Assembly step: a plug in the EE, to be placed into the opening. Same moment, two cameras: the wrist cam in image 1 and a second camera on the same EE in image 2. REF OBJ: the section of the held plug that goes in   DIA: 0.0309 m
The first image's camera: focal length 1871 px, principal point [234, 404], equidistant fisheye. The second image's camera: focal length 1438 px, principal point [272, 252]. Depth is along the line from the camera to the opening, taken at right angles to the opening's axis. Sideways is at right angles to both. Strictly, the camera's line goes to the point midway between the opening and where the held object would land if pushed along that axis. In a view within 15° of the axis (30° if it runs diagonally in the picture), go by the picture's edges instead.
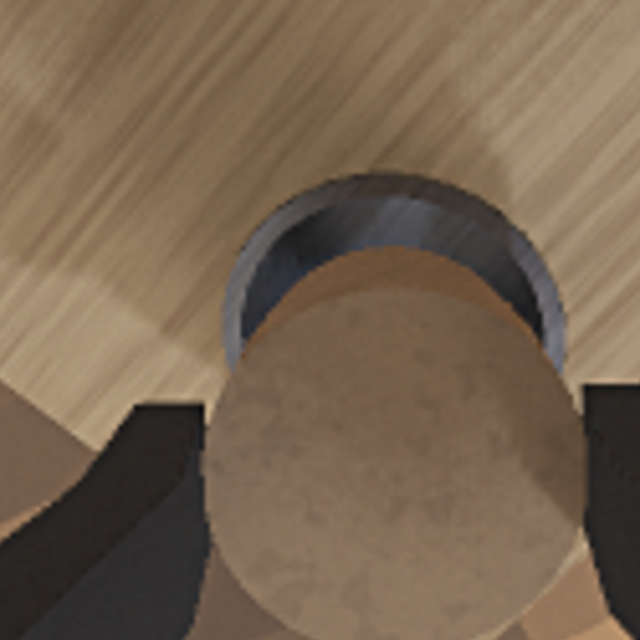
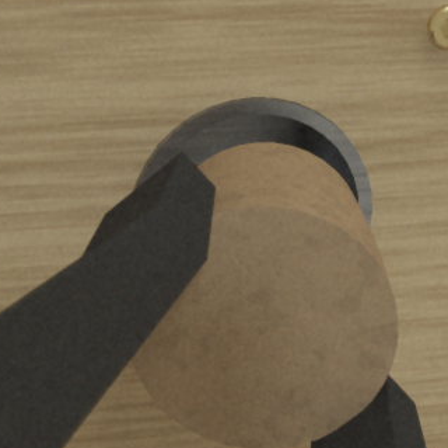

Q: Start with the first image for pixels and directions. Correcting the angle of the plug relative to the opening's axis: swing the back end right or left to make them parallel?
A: left

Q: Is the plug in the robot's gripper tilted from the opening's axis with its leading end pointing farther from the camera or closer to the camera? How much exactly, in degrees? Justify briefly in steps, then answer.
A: If it were straight, the plug would be seen about 28° from end-on
It's seen about 16° from end-on
Its back end leans 28 - 16 = 12° closer to the camera, so its leading end points farther from the camera
Final answer: 12° farther
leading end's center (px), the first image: [391, 381]
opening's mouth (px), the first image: [391, 339]
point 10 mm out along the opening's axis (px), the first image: [379, 383]
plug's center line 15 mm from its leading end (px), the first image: [393, 427]
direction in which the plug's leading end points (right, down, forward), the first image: [0.07, -0.29, 0.95]
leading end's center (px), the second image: [264, 235]
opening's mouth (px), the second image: [253, 219]
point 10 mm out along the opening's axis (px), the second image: [269, 245]
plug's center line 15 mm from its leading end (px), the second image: [263, 281]
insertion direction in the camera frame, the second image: [-0.23, -0.39, 0.89]
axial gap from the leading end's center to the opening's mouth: 8.6 mm
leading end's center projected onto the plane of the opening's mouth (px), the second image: [251, 212]
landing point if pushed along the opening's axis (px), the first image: [402, 343]
